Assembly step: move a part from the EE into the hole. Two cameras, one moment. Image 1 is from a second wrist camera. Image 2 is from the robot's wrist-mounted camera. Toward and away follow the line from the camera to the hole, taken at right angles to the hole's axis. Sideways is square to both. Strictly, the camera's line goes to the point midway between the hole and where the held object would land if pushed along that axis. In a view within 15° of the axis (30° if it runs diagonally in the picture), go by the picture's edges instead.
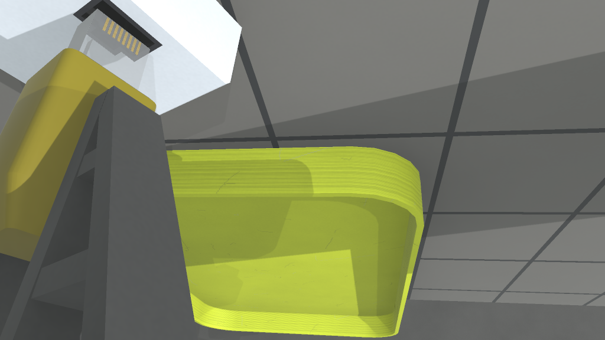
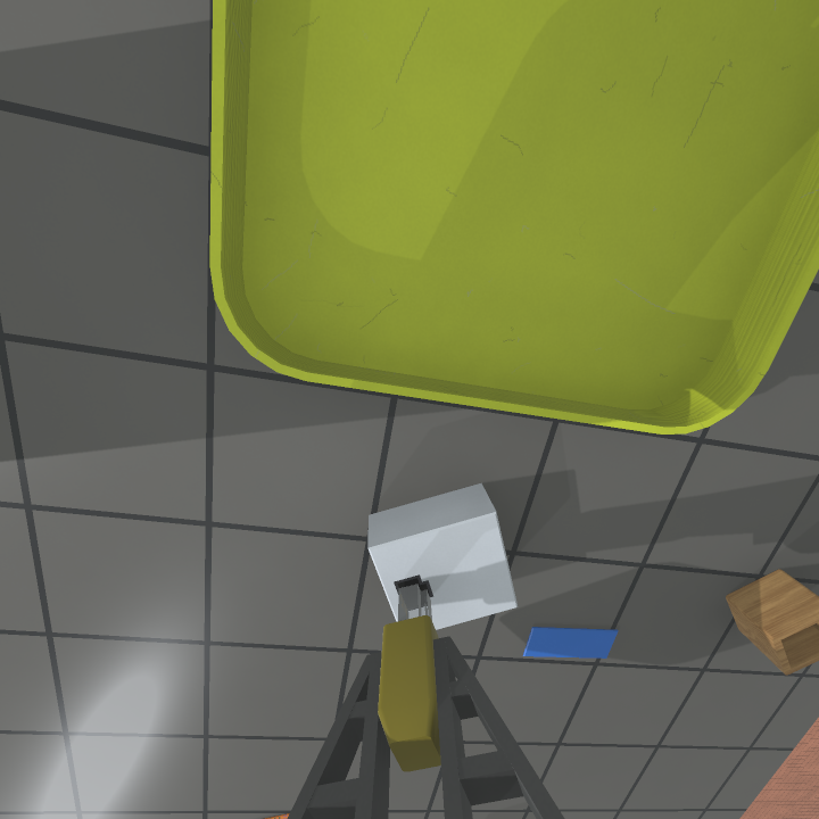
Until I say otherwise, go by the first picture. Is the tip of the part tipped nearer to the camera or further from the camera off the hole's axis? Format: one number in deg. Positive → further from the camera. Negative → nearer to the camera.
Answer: 4
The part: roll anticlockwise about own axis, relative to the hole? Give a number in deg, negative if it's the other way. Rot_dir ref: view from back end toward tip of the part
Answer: 2
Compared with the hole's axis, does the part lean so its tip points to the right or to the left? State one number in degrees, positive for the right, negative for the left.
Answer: -2
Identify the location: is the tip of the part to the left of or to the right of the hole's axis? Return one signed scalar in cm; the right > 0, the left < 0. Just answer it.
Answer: -0.02
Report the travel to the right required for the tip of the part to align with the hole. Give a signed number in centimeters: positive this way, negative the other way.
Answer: 0.02
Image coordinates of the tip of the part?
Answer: [115, 37]
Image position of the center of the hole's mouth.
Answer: [119, 30]
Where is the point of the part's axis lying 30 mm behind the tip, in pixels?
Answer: [68, 163]
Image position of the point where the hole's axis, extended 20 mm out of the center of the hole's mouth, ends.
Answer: [85, 108]
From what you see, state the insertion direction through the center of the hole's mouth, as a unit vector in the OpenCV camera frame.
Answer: [0.07, -0.85, 0.52]
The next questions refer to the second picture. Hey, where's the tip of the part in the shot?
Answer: [413, 598]
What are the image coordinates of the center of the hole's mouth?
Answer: [412, 593]
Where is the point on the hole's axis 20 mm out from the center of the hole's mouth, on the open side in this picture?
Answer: [418, 646]
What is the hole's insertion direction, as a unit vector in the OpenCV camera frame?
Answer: [-0.08, -0.34, 0.94]
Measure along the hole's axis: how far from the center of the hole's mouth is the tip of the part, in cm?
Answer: 0.20 cm
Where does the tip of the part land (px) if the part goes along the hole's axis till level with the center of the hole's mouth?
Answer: [412, 593]
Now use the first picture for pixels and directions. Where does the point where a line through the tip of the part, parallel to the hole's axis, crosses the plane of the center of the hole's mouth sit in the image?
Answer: [118, 30]
